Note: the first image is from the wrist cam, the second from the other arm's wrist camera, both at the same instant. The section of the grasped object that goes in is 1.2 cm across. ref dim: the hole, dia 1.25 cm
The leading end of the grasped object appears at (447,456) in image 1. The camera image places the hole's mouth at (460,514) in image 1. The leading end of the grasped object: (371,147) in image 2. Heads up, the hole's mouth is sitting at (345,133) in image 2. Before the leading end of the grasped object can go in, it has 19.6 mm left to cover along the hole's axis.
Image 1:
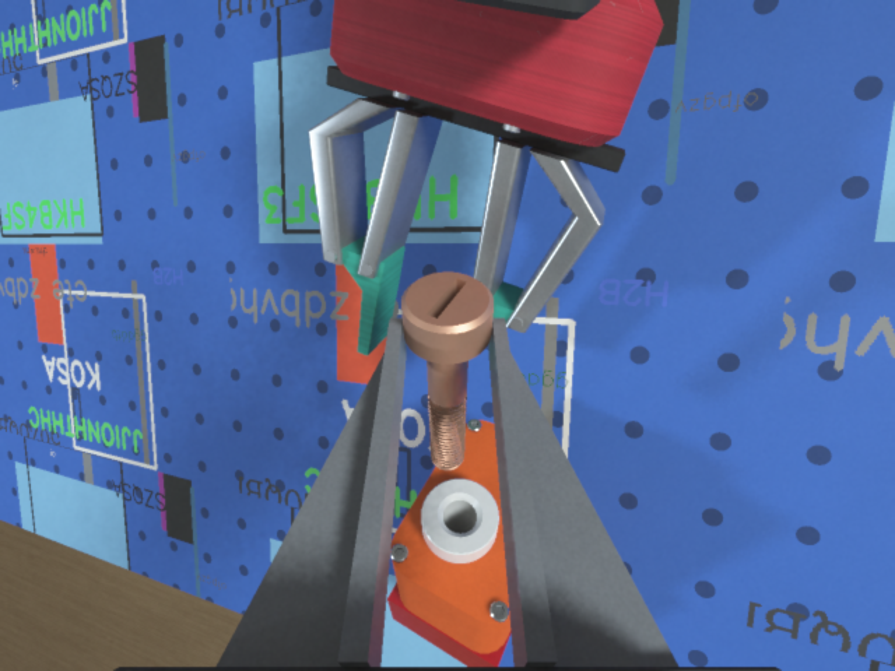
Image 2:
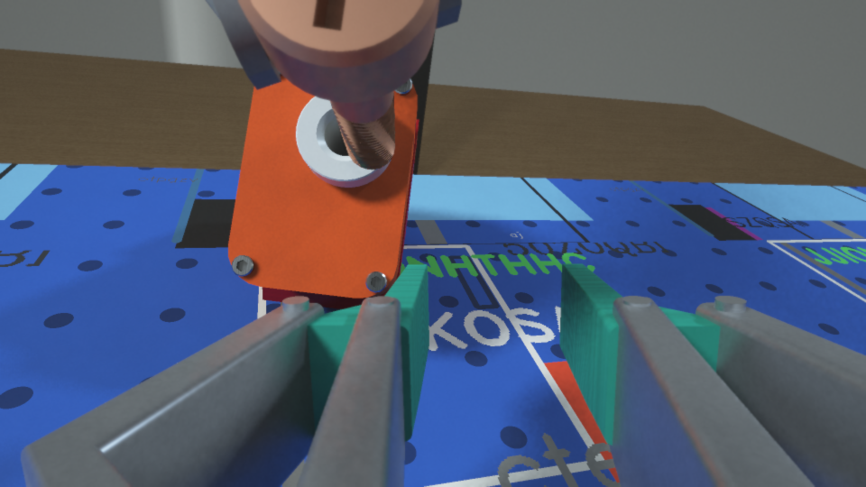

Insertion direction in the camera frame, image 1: [0.00, 0.70, 0.72]
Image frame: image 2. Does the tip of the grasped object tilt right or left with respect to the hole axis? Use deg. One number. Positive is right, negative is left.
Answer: 0
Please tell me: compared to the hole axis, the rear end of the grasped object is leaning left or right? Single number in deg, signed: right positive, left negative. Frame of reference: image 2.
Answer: 0
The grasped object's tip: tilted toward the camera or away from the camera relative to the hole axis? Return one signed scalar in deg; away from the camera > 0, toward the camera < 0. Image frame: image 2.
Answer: 1
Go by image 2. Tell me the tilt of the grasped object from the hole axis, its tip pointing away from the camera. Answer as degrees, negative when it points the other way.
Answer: 1
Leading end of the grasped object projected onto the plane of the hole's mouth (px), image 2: (375,166)
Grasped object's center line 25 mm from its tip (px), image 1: (447,414)
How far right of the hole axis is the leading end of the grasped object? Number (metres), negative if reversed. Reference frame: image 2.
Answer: 0.0057
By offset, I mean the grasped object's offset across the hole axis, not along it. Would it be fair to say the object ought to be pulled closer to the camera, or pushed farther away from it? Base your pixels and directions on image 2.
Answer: pushed
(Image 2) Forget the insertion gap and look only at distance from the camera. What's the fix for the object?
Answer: Move it away from the camera.
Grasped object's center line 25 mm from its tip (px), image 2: (365,113)
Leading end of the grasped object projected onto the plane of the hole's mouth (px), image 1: (447,482)
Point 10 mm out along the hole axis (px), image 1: (460,502)
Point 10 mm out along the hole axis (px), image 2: (341,121)
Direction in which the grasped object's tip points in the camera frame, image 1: [0.00, 0.71, 0.71]
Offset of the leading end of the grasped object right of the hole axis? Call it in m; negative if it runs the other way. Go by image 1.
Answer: -0.0051
